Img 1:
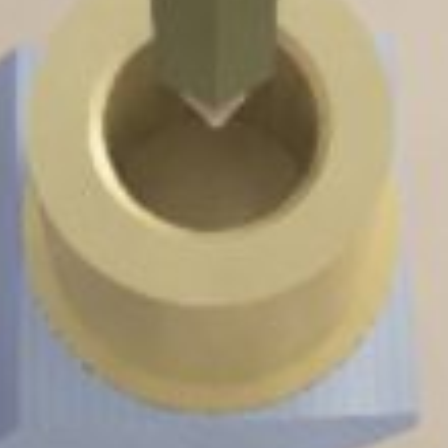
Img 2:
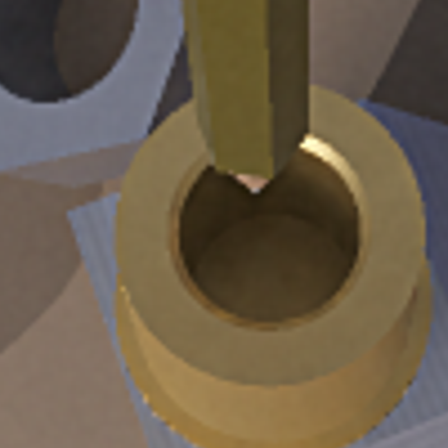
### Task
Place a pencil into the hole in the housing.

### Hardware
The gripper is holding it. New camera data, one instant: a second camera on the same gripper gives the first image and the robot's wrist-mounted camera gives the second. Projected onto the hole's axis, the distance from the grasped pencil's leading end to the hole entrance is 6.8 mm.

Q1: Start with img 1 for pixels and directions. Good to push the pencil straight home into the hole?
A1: Yes. It's lined up and straight, so guide it straight in.
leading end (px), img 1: (215, 120)
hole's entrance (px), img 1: (210, 120)
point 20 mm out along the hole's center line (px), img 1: (209, 33)
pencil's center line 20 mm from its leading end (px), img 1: (213, 29)
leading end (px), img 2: (256, 186)
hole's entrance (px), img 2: (269, 227)
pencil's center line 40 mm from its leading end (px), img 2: (246, 30)
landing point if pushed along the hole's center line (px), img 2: (257, 207)
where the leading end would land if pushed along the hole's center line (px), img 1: (215, 147)

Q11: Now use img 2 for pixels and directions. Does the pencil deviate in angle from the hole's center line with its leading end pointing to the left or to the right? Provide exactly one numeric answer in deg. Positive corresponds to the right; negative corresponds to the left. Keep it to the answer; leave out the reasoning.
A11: -0.1
